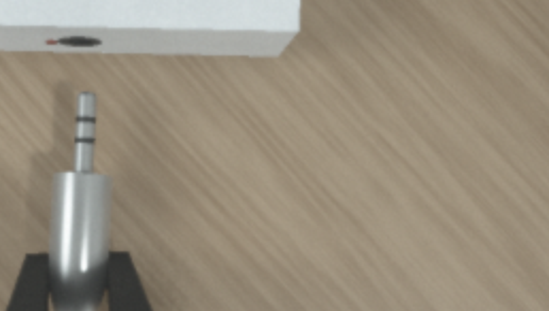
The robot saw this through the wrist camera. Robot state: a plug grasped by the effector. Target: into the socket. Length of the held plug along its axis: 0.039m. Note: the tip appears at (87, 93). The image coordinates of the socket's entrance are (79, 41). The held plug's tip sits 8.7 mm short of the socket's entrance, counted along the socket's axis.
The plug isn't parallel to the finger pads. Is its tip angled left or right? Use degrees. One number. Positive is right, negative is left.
4
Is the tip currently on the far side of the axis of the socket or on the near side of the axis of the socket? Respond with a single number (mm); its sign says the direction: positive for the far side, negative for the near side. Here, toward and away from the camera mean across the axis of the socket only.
0.2
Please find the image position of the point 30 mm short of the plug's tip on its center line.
(77, 269)
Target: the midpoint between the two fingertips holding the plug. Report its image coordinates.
(77, 269)
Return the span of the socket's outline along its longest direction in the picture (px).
24 px
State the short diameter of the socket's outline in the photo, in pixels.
5 px
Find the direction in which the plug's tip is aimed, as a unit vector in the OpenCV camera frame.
[0.05, -1.00, 0.00]
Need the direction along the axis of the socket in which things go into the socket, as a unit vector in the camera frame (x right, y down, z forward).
[0.03, -1.00, 0.02]
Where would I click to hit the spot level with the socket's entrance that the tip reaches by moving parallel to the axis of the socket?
(88, 42)
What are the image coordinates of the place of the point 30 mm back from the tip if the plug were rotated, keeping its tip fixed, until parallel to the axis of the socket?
(81, 269)
